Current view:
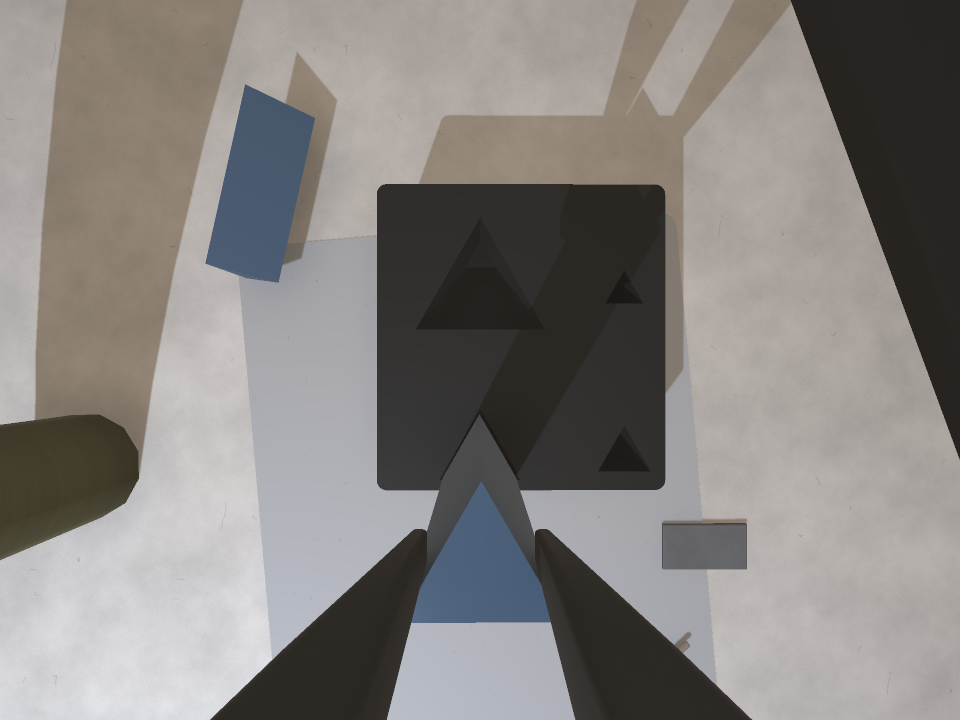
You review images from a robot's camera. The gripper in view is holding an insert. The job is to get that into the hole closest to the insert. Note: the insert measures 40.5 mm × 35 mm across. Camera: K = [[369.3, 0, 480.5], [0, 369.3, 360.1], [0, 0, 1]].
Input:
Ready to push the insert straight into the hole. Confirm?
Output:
Yes. It's lined up and straight, so guide it straight in.
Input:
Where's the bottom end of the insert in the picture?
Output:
[479, 456]
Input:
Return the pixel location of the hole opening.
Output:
[480, 456]
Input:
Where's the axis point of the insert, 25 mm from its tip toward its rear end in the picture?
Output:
[479, 469]
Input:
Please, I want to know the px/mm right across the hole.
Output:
1.8
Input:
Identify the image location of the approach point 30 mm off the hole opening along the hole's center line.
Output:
[480, 472]
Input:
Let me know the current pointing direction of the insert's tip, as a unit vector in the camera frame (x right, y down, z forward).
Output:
[-0.01, 0.00, 1.00]
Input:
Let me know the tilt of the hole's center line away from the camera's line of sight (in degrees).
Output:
14.6
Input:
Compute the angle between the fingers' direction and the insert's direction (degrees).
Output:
0.5
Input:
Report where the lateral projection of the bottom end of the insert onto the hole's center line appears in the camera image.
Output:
[480, 456]
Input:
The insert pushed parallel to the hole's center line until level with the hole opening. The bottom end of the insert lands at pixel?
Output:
[479, 456]
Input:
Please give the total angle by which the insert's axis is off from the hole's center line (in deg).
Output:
0.3
